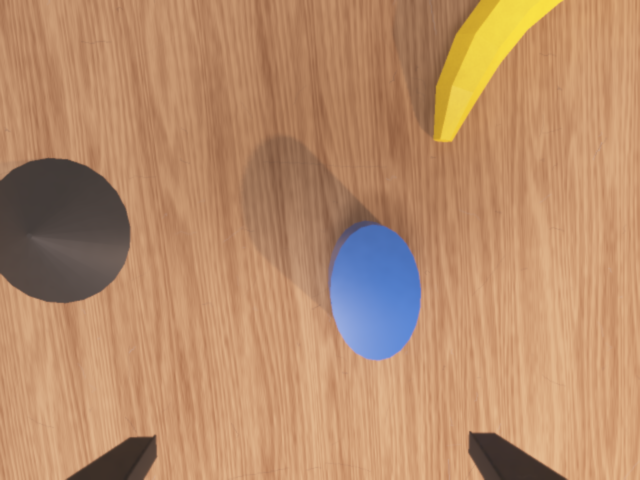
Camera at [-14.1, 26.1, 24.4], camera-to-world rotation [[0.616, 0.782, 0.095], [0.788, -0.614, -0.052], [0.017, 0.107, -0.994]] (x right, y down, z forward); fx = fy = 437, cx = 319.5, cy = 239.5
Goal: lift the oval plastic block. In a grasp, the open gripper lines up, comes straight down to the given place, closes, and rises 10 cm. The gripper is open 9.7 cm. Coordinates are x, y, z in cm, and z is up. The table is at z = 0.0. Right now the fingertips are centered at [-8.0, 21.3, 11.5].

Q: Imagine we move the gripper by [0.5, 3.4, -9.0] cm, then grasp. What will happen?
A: It's held firmly, and lifts cleanly.

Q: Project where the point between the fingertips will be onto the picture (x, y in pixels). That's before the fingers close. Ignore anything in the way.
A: [370, 311]

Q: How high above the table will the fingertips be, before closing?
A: 2.5 cm

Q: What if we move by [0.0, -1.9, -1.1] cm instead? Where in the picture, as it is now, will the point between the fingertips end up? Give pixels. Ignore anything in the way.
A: [268, 459]

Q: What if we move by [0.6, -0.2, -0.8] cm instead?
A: [318, 446]
